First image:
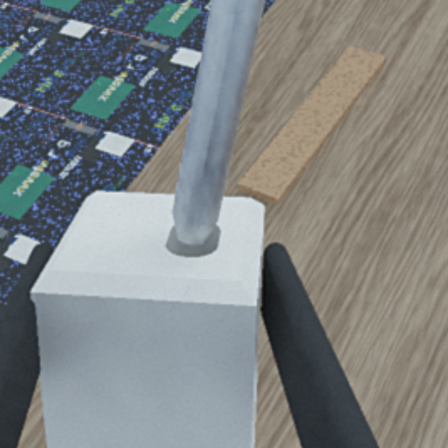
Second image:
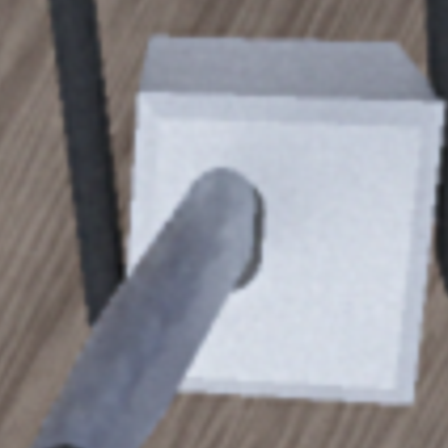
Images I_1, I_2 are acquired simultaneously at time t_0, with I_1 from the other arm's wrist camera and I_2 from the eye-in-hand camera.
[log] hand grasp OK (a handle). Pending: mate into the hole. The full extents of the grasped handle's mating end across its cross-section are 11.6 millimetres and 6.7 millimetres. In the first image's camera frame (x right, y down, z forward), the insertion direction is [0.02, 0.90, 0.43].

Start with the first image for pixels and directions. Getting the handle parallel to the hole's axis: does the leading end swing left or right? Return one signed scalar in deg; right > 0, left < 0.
+11
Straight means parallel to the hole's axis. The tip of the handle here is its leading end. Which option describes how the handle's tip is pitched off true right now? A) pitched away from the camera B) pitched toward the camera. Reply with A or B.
B
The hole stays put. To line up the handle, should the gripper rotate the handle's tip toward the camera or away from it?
Rotate the tip 4° away from the camera.
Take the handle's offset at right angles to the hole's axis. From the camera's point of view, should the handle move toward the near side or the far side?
Toward the far side.
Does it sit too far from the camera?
No.
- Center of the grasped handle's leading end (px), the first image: (191, 235)
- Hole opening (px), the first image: (193, 237)
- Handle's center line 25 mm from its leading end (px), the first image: (225, 66)
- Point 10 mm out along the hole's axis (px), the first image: (193, 176)
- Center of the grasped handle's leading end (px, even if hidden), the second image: (227, 211)
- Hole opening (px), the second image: (225, 235)
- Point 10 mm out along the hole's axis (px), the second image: (226, 256)
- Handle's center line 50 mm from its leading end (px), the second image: (123, 378)
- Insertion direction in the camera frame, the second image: [0.19, -0.30, 0.94]
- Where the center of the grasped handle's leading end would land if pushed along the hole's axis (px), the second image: (227, 207)
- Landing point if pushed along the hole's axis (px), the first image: (191, 246)
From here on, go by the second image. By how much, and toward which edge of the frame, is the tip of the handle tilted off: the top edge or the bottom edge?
5° toward the top edge
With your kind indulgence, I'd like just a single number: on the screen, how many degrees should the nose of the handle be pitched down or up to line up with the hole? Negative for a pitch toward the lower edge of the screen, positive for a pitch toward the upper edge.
-5°
